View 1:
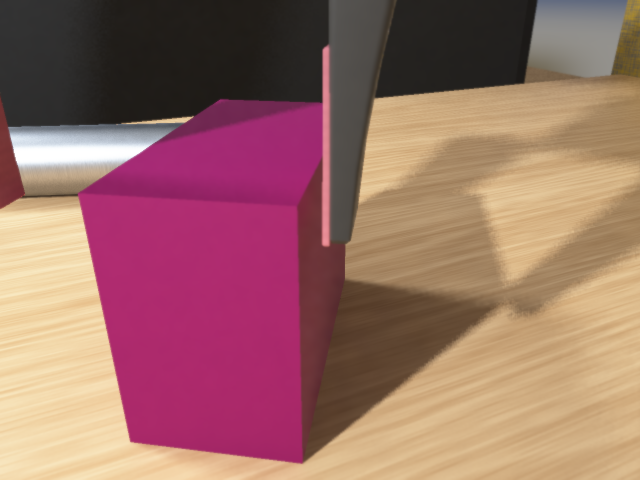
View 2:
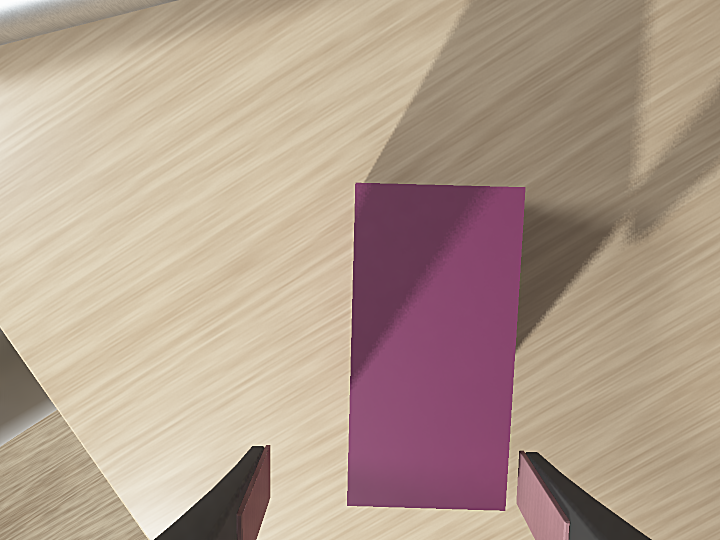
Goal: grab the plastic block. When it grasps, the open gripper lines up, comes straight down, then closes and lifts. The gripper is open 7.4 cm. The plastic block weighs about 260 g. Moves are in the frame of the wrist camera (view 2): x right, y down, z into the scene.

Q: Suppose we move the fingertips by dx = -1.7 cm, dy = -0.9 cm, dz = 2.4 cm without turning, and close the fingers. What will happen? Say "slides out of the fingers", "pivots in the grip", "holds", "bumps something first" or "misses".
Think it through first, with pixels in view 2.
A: Open fingertips: [232, 418] and [447, 422]
Their height above the table: 3.8 cm
Way in: a finger hits the plastic block at [464, 493].
Answer: bumps something first

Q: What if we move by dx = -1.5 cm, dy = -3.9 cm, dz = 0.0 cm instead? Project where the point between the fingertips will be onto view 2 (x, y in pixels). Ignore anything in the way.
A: [342, 344]

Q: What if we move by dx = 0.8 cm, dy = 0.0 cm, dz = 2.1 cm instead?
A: [413, 449]

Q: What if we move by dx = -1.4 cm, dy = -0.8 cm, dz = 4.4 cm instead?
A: [349, 409]

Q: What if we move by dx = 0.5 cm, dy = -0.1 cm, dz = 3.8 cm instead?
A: [399, 430]

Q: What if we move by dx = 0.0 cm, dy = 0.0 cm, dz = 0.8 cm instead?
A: [392, 464]

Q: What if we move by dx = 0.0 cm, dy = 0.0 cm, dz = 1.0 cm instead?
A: [391, 461]

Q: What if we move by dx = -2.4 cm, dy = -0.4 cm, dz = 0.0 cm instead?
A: [312, 460]
